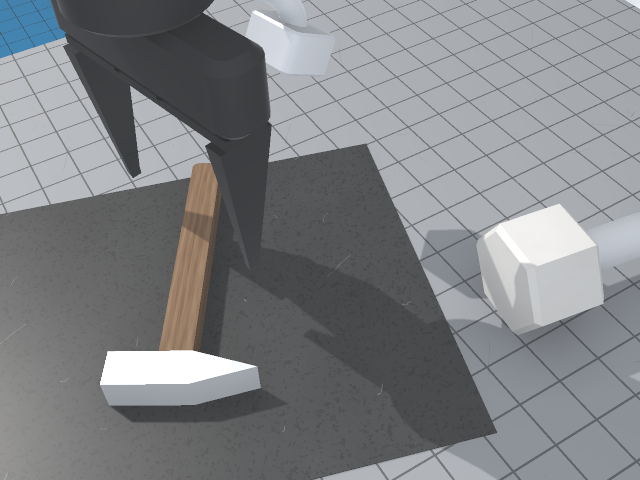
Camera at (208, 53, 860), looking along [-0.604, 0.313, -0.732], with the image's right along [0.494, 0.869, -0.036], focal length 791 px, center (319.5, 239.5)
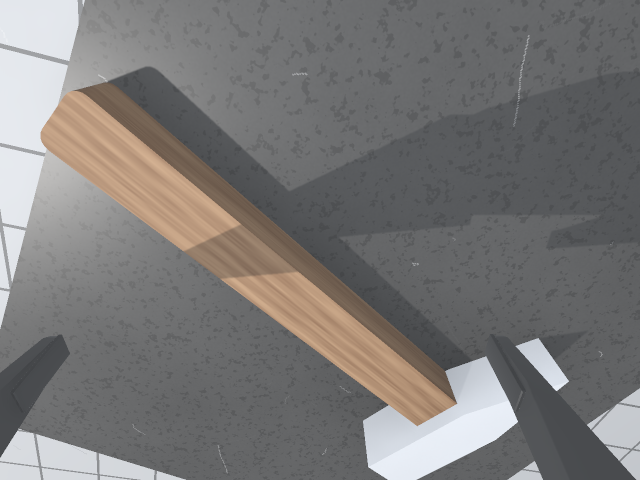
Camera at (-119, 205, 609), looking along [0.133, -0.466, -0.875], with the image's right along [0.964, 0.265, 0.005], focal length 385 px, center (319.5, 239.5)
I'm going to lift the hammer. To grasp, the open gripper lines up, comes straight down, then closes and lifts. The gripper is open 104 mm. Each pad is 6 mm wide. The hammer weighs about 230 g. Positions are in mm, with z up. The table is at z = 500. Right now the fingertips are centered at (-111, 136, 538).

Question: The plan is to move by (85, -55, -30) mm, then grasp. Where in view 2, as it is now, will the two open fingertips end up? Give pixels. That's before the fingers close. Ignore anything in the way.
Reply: (332, 428) and (583, 427)

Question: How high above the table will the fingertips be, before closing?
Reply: 8 mm

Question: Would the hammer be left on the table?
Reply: No.

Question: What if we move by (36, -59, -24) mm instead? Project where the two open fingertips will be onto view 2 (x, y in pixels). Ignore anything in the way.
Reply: (207, 425) and (476, 424)

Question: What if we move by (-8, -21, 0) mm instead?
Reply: (39, 393) and (424, 392)
